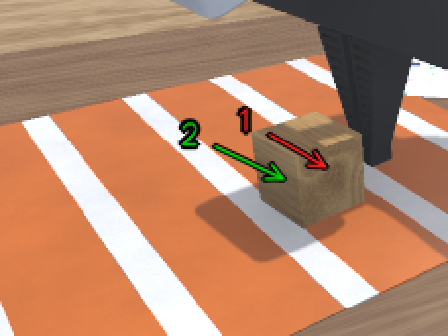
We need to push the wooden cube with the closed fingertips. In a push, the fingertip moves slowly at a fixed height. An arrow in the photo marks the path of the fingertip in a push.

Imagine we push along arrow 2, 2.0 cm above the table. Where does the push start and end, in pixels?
From [215, 146] to [282, 178]

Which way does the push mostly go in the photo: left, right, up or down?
right

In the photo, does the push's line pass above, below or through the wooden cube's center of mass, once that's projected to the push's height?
Below it

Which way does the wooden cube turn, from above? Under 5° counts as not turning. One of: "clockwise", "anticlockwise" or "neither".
anticlockwise
